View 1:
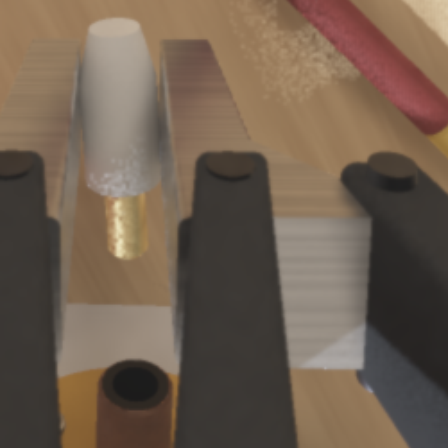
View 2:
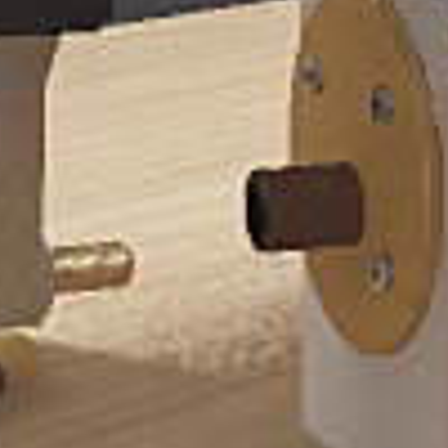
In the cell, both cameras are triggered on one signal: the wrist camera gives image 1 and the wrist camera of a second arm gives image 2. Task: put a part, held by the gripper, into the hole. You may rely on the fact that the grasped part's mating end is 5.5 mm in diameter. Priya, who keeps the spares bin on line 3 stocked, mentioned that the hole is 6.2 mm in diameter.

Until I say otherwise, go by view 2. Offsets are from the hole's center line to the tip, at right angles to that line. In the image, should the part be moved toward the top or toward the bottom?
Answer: Top

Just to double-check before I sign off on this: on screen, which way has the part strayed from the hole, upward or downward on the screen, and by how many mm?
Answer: Downward, 4.7 mm

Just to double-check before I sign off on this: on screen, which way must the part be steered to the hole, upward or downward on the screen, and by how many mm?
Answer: Upward, 4.7 mm

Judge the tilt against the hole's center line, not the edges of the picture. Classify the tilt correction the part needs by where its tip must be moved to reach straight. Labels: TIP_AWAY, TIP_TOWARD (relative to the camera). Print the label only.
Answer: TIP_TOWARD

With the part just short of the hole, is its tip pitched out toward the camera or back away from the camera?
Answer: Back away from the camera

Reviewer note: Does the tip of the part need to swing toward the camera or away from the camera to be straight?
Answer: The tip needs to swing 5° toward the camera.
